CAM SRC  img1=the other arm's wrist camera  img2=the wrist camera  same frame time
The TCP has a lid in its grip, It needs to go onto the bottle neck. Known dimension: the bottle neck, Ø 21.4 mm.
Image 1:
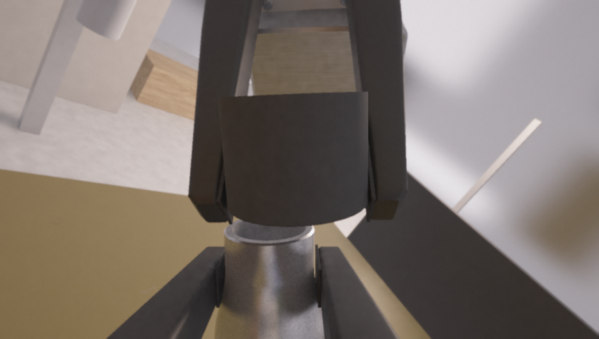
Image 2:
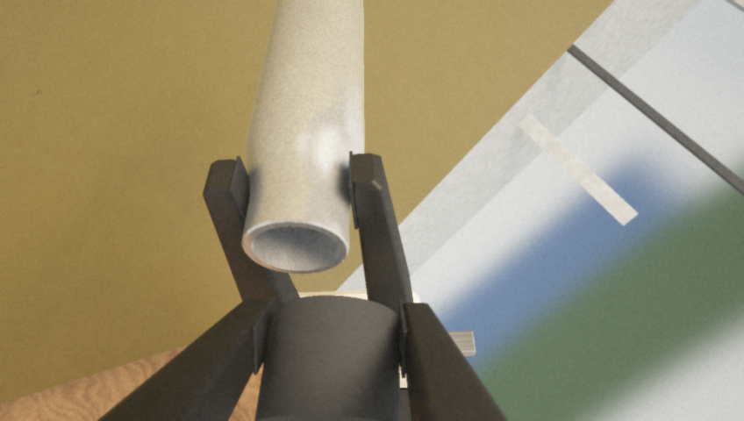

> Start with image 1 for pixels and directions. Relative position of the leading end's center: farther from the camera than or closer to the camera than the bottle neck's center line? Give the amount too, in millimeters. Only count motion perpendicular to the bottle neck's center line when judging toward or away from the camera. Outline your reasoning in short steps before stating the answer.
Image 1: leading end at (297, 202), bottle neck at (269, 227)
Image 2: leading end at (335, 318), bottle neck at (296, 250)
Let g be the gap along the axis, d the offset away from image 1's camera, and s the offset to the right in image 1
s ≈ 6.1 mm
In image 1 it looks 4.7 mm out along the axis: 0.95 g + 0.32 d - 0.01 s = 4.7
In image 2 it looks 13.8 mm out along the axis: 0.87 g - 0.48 d - 0.15 s = 13.8
Solving: g = 9.5 mm, d = -13.4 mm
So: closer, 13.4 mm
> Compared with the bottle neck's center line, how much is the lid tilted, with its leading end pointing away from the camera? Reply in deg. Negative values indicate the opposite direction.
2
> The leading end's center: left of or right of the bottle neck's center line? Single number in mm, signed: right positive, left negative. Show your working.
Leading end at (297, 202), bottle neck at (269, 227)
Gap along the axis ≈ 9.6 mm
Pushed straight on, it lands at (297, 248)
Its miss has a component of 27.9 px right
Scale that way ≈ 4.54 px/mm
Offset = 27.9 / 4.54 = 6.1 mm
So: 6.1
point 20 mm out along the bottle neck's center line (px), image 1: (268, 143)
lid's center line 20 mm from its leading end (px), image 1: (293, 98)
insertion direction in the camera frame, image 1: [0.00, 0.99, 0.16]
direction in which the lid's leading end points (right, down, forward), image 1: [0.04, 0.98, 0.20]
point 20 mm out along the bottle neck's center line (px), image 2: (285, 349)
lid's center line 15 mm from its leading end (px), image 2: (330, 393)
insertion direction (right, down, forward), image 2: [-0.02, -0.81, 0.58]
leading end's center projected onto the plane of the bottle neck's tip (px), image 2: (337, 278)
